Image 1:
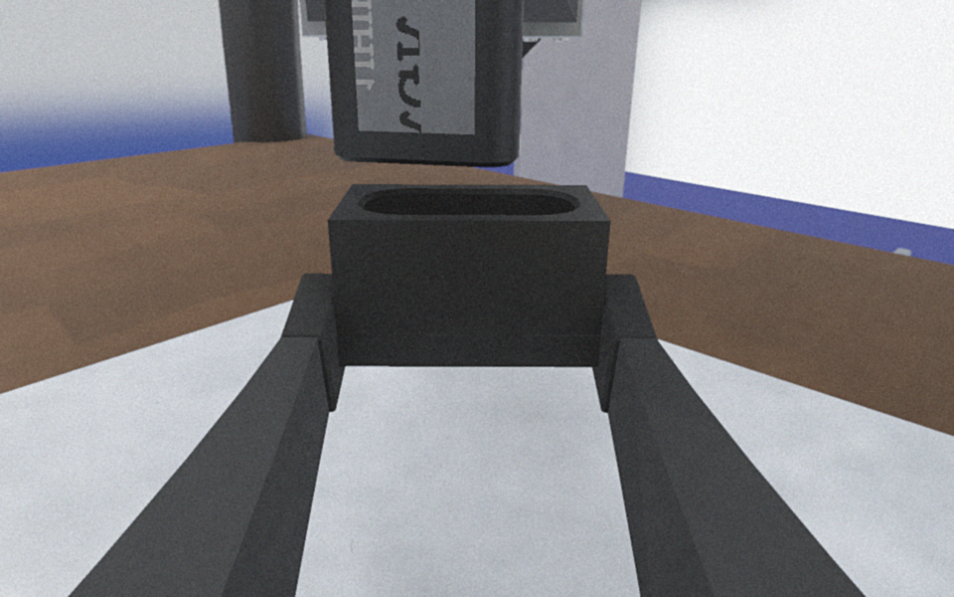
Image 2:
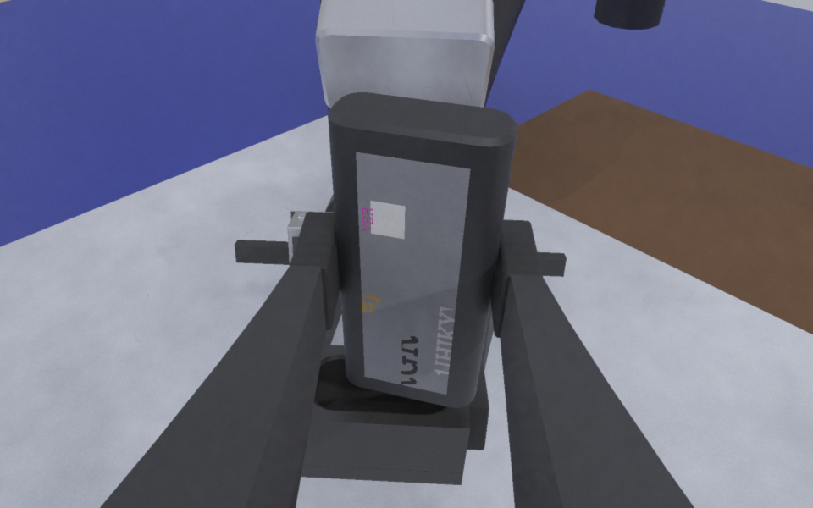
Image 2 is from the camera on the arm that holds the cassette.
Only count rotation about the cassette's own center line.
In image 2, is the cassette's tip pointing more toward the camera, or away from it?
away

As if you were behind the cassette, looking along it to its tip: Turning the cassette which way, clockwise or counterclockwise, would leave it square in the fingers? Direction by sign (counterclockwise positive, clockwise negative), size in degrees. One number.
12.0

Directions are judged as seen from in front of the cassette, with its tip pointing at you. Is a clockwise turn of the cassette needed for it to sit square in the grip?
yes

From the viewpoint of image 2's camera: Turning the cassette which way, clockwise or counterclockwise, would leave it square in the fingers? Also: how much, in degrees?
12.0° counterclockwise

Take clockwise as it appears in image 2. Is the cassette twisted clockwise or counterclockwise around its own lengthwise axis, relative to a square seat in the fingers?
clockwise
